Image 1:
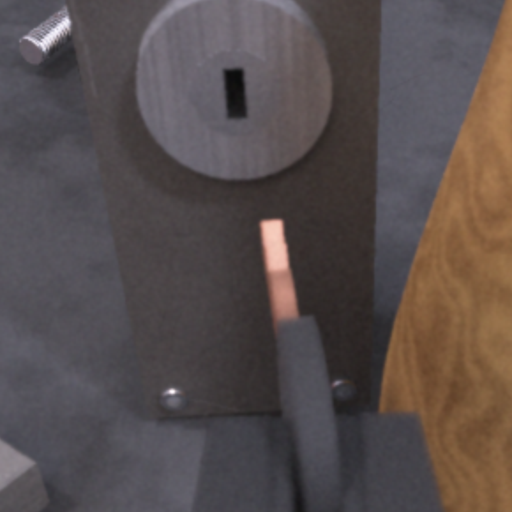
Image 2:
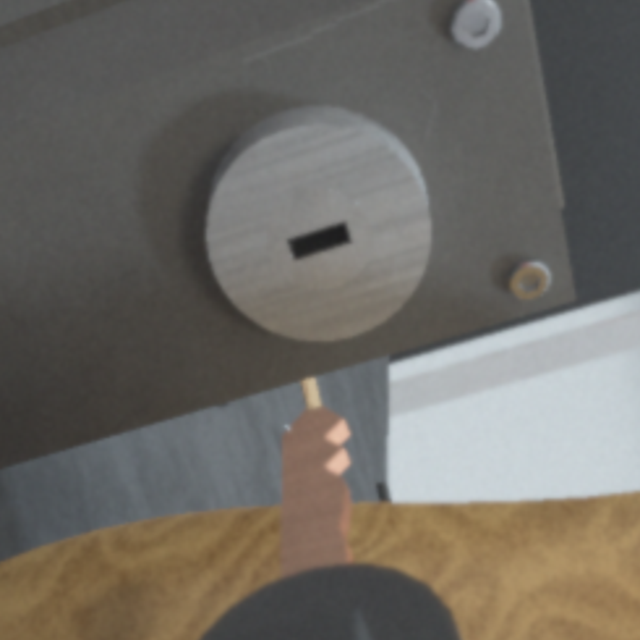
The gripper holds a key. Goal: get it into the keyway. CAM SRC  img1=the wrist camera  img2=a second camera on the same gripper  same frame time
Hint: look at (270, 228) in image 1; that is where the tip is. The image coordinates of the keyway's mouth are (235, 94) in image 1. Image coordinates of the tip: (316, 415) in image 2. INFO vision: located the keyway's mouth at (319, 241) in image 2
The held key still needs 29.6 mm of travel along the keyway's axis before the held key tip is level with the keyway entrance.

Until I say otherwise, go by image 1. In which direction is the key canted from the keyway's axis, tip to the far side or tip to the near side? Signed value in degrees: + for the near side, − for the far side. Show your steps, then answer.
Tip at (270, 228)
30 mm back along its center line: (300, 401)
If it were straight, that would be at (281, 395)
The difference has a component of 6.9 px to the far side
At about 6.77 px/mm, that's 6.9 / 6.77 = 1.0 mm
Its tail end leans asin(1.0 / 30) = 2° that way, so its tip points to the near side
Answer: 2

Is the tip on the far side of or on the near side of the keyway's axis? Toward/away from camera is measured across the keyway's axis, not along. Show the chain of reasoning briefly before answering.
Image 1: tip at (270, 228), keyway at (235, 94)
Image 2: tip at (316, 415), keyway at (319, 241)
Let g be the gap along the axis, d the offset away from image 1's camera, and s the offset to the right in image 1
s ≈ 3.8 mm
In image 1 it looks 15.7 mm out along the axis: 0.47 g + 0.88 d - 0.02 s = 15.7
In image 2 it looks -1.0 mm across the axis (right is positive): -0.97 d + 0.26 s = -1.0
Solving: g = 29.7 mm, d = 2.0 mm
Answer: Far side

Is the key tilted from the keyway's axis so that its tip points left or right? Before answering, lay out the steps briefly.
Tip at (270, 228)
30 mm back along its center line: (300, 401)
If it were straight, that would be at (281, 395)
The difference has a component of 18.8 px right
At about 9.39 px/mm, that's 18.8 / 9.39 = 2.0 mm
Its tail end leans asin(2.0 / 30) = 4° that way, so its tip points left
Answer: Left

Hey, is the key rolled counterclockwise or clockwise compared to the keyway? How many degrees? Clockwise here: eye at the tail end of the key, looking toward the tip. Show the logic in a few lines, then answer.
Across its tip, its midline runs from (261, 229) to (279, 227)
Matched to the keyway, that would run from (261, 229) to (279, 227)
So it's rolled about 0°
Answer: 0 degrees

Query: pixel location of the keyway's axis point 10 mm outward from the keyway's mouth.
(236, 131)

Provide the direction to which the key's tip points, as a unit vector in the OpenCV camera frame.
[-0.15, -0.77, 0.62]

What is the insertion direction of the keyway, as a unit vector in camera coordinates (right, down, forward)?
[-0.09, -0.75, 0.65]

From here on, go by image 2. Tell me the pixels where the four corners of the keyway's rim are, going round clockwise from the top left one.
(286, 239), (345, 220), (352, 242), (294, 261)

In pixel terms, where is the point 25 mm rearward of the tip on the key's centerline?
(318, 587)

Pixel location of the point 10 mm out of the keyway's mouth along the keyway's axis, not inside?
(321, 284)

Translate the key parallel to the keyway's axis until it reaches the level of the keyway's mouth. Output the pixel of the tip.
(312, 273)

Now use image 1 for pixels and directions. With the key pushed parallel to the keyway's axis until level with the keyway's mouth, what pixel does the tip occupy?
(262, 106)

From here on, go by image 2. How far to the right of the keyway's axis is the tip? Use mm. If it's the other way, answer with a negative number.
-1.0

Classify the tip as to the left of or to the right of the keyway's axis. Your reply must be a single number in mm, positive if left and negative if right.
1.0
